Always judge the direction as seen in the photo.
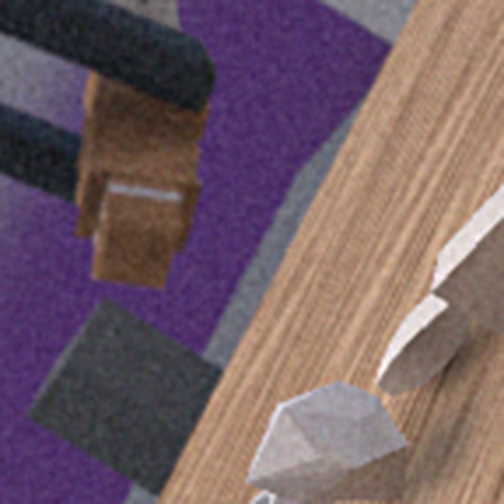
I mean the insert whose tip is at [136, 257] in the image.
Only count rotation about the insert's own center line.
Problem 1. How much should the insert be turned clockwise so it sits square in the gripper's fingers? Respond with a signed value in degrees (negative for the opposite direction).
15
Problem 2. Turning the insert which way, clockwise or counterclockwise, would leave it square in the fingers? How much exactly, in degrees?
15° clockwise
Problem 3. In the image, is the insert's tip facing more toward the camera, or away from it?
Toward
